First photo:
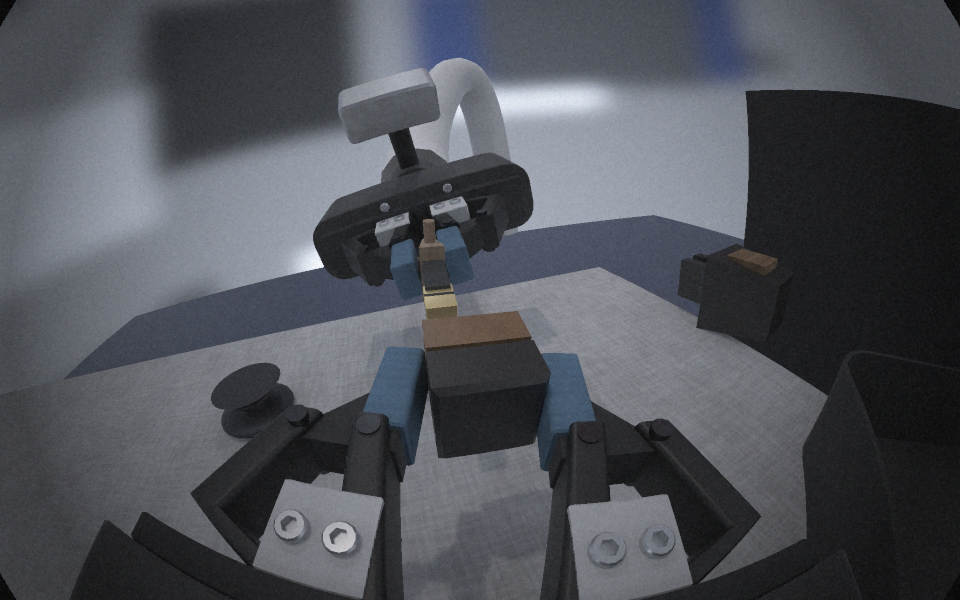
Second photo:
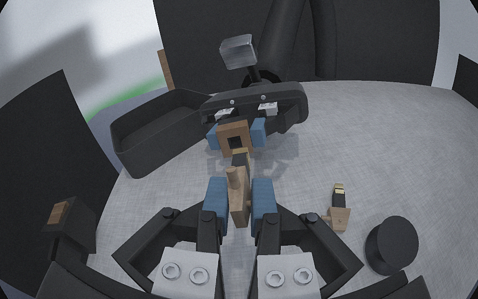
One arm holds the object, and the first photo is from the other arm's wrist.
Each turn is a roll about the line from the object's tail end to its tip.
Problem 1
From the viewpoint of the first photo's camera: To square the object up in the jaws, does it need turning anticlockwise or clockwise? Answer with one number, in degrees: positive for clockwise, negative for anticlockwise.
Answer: -13

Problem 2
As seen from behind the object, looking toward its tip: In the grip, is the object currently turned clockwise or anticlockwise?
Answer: Anticlockwise

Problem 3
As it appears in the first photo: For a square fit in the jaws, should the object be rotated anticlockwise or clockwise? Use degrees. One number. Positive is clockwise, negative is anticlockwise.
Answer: -13
